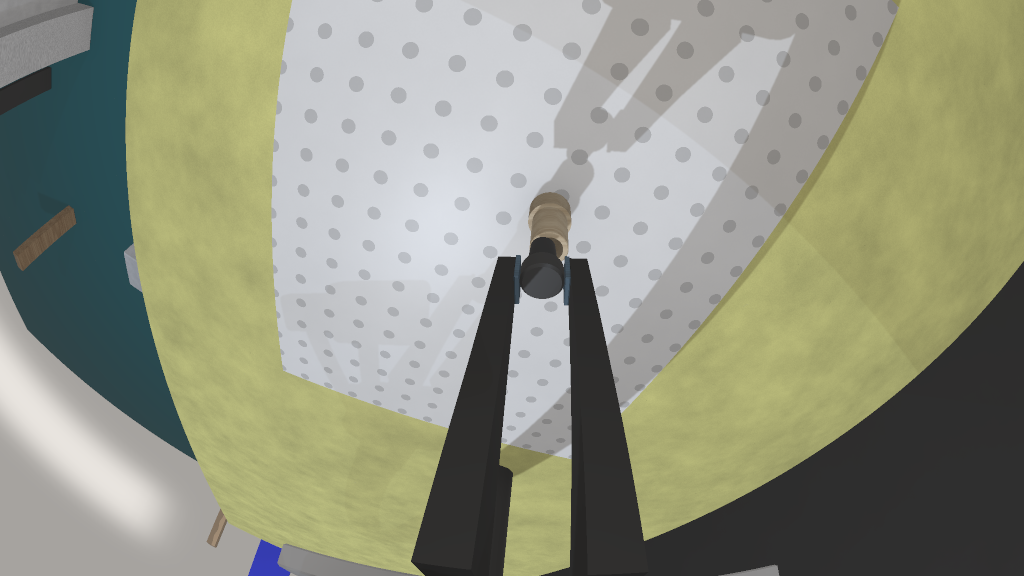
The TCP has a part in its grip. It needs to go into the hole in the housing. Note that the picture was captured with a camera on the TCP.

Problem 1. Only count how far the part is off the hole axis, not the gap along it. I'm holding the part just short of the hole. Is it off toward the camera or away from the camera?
It's off toward the camera.
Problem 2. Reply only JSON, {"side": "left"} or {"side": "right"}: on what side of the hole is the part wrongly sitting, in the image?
{"side": "left"}
